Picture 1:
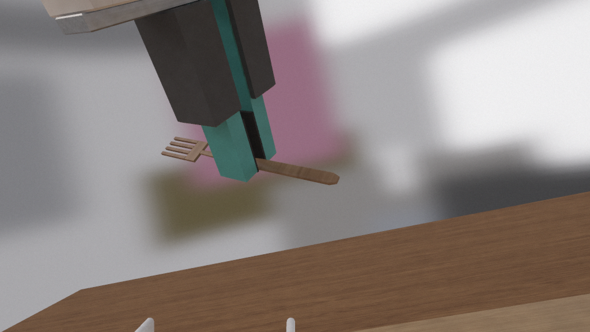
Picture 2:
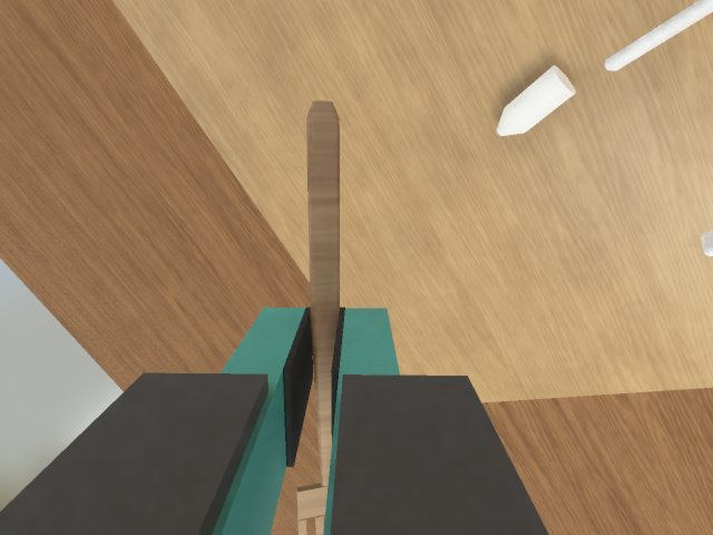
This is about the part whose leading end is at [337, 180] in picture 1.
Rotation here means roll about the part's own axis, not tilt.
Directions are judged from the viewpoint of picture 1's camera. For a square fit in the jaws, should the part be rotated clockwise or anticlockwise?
clockwise
